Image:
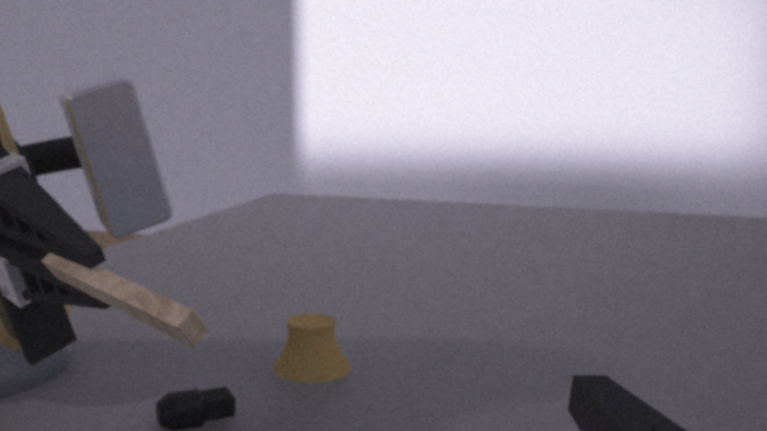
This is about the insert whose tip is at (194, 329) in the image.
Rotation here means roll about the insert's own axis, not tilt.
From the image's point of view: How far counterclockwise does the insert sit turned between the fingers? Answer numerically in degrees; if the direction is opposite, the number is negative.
+20
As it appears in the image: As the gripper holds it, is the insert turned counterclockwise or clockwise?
counterclockwise
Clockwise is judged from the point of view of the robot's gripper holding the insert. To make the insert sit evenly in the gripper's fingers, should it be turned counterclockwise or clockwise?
counterclockwise
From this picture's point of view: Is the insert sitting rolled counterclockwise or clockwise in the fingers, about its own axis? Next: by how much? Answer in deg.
counterclockwise, 20 degrees
